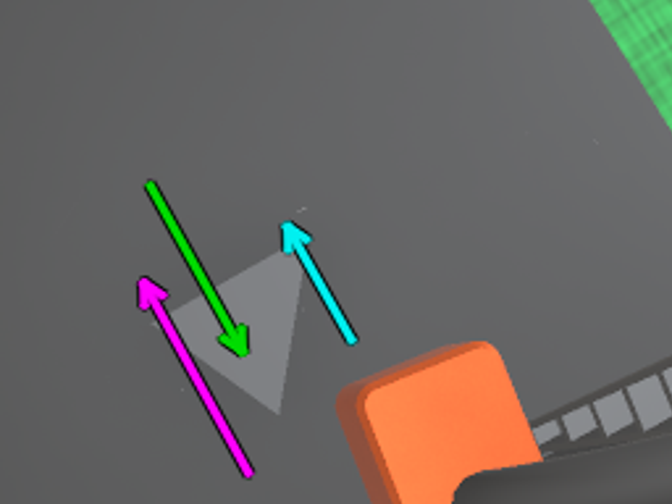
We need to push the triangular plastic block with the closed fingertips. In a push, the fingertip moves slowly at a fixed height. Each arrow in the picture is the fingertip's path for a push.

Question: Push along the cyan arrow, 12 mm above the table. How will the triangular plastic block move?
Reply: It slides, and turns counterclockwise by about 15° (seen from above).
